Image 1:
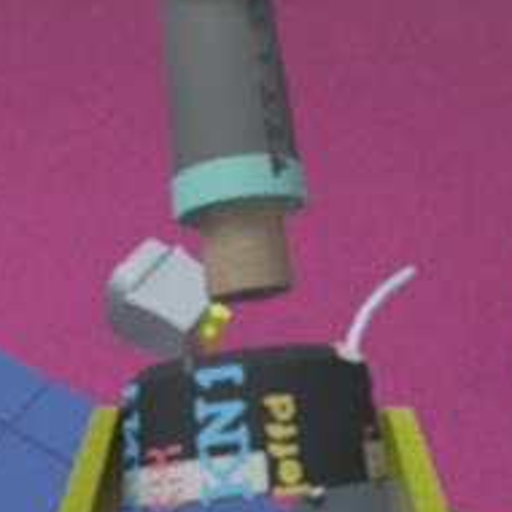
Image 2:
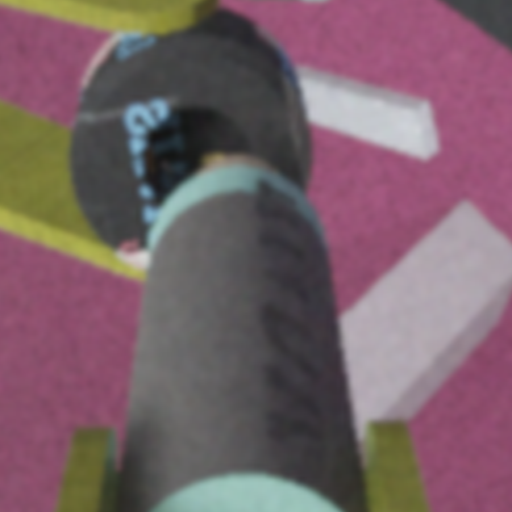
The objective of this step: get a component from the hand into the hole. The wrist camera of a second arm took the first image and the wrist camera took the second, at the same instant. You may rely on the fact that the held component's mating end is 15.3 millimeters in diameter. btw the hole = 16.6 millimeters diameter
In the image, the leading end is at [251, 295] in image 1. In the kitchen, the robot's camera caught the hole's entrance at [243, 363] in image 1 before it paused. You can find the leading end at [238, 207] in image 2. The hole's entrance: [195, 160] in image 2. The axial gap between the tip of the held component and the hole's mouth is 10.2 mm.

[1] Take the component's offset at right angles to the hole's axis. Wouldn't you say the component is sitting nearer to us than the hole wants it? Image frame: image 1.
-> No
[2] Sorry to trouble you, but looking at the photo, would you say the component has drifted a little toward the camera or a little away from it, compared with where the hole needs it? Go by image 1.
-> away
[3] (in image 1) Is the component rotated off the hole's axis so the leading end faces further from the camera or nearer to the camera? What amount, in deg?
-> Further, 1.6°
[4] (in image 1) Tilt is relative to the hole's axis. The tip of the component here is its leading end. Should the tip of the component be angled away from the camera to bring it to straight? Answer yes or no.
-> no
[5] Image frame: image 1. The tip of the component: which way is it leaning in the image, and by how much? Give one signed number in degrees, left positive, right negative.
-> -1.6°
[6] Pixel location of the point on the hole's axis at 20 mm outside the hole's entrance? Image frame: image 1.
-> [232, 226]
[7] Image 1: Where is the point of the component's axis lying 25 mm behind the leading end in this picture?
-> [233, 146]
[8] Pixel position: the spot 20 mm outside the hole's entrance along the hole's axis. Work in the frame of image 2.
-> [195, 233]
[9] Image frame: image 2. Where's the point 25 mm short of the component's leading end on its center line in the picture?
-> [239, 310]
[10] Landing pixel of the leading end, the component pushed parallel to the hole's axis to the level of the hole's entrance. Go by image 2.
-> [235, 172]
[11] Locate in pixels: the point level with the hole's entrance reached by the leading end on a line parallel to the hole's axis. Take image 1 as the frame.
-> [257, 366]
